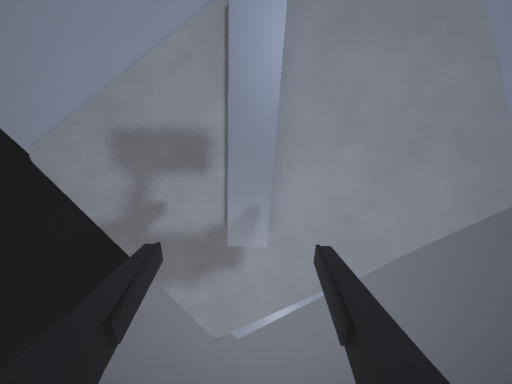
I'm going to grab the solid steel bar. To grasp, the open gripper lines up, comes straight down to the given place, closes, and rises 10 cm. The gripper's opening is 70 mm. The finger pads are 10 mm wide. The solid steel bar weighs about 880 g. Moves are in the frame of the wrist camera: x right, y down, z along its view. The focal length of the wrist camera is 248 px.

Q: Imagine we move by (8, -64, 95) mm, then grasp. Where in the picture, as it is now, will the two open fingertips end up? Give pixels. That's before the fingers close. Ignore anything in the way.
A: (214, 148) and (297, 150)

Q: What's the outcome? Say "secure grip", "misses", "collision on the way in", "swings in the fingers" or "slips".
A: secure grip

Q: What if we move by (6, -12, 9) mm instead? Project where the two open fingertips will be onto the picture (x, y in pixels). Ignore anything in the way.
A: (180, 222) and (321, 224)

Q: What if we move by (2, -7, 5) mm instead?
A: (169, 234) and (315, 236)
